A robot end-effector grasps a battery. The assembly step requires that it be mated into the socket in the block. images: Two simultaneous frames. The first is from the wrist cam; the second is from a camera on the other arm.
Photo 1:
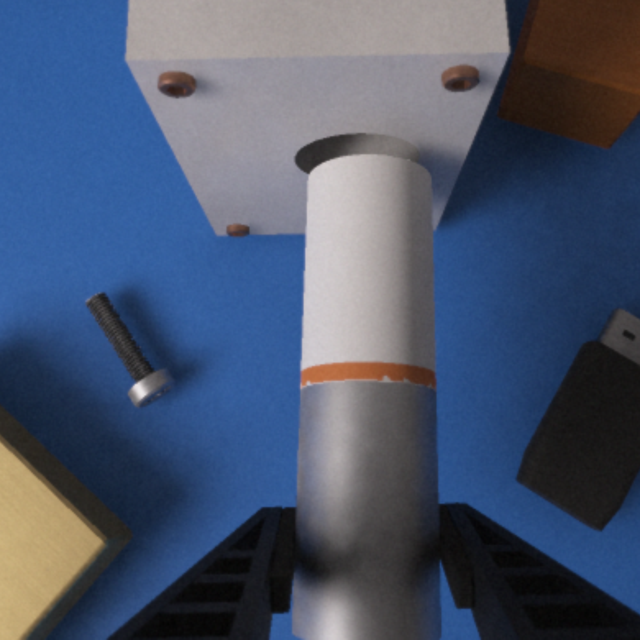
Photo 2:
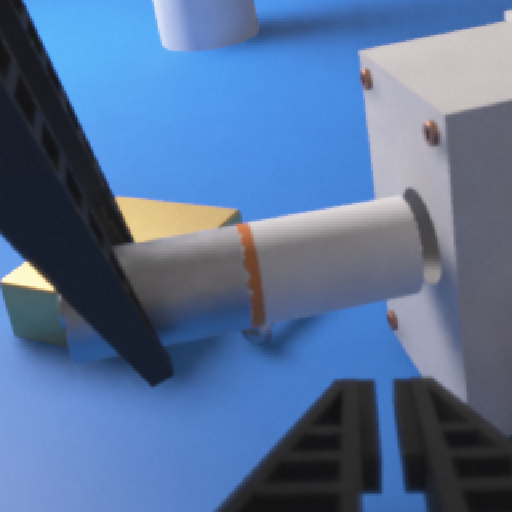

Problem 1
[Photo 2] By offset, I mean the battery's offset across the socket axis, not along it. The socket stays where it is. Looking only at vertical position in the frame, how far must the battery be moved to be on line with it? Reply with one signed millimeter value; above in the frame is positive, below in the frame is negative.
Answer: +1 mm
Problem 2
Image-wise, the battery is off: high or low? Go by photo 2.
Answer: Low
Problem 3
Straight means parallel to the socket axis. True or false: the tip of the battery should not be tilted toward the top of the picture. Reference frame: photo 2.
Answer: False
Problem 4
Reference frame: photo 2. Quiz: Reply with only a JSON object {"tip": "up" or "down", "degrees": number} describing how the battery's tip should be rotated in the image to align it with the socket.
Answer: {"tip": "up", "degrees": 4}
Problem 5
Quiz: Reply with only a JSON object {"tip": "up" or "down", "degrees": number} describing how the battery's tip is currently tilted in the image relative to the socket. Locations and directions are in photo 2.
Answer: {"tip": "down", "degrees": 4}
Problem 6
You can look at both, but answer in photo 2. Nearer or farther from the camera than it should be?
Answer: nearer
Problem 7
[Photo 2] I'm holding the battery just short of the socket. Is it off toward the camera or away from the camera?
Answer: It's off toward the camera.
